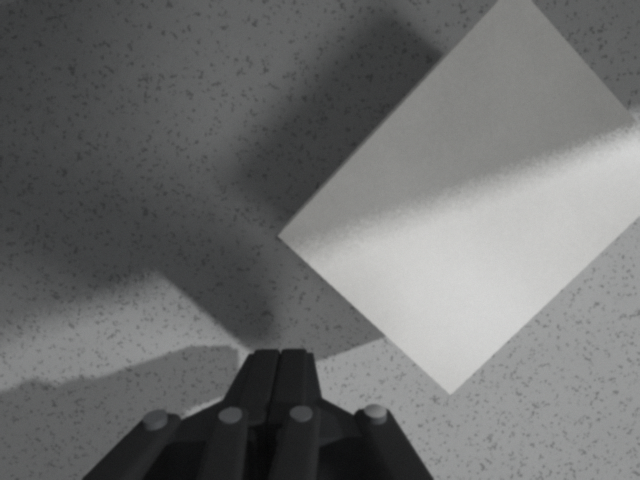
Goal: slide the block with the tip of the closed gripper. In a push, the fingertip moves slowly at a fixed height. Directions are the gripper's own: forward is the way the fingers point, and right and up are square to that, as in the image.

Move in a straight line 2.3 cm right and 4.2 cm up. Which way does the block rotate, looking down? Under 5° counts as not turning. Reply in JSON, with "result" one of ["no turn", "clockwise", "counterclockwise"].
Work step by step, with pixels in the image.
The push goes from (281, 377) to (358, 236).
In the image, it goes mostly up.
The center of mass is at (446, 201). Projected to the push's height, it's at (450, 202).
The push's line passes left of the center of mass.
Pushing up, left of the center of mass, turns it clockwise.
Answer: {"result": "clockwise"}

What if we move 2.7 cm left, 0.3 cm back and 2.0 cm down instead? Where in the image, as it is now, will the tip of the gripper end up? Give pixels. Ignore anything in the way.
(190, 447)

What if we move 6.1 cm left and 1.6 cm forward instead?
(106, 357)

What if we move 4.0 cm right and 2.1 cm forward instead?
(398, 343)

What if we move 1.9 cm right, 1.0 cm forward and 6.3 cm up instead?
(339, 163)
